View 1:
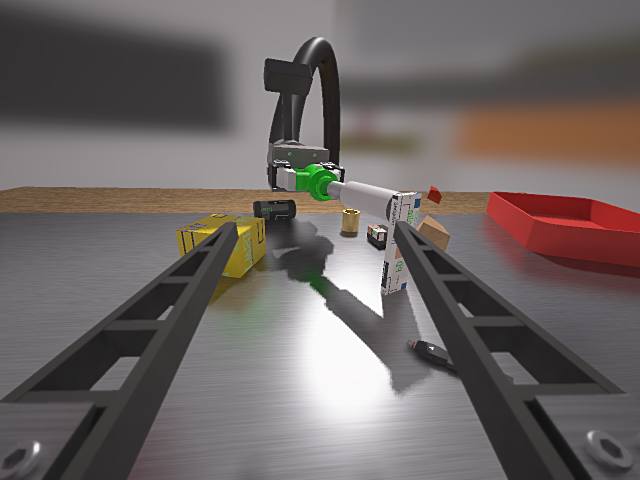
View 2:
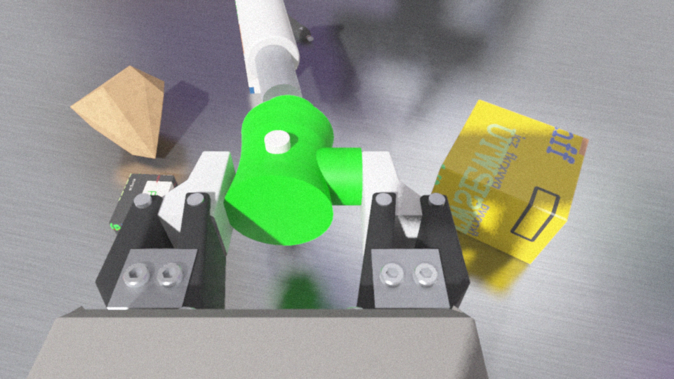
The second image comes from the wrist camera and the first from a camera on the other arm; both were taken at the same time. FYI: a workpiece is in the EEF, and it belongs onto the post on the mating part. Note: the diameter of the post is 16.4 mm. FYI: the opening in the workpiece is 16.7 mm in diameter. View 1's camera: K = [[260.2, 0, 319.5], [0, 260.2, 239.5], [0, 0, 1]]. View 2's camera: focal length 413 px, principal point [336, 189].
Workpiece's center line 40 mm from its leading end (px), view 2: [280, 195]
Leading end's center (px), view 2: [290, 120]
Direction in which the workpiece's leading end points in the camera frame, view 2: [0.00, -0.74, 0.68]
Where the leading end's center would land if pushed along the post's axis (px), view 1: [332, 190]
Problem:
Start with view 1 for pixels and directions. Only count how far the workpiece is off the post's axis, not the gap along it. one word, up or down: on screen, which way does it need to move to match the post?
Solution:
up
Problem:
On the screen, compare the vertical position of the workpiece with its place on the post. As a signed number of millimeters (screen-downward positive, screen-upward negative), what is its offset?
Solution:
+1.3 mm
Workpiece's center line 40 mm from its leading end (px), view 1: [316, 180]
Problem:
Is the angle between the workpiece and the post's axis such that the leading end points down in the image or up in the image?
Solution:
Down
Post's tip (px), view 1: [333, 189]
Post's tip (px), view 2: [282, 100]
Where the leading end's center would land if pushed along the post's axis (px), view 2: [285, 102]
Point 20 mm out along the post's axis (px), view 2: [290, 134]
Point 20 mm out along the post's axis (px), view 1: [323, 186]
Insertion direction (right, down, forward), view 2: [-0.23, -0.77, 0.60]
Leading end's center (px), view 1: [326, 188]
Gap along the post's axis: 11.0 mm
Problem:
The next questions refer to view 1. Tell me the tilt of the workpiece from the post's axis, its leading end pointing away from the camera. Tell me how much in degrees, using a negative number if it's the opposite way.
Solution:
-11
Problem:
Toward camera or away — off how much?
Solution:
0.9 mm toward the camera.
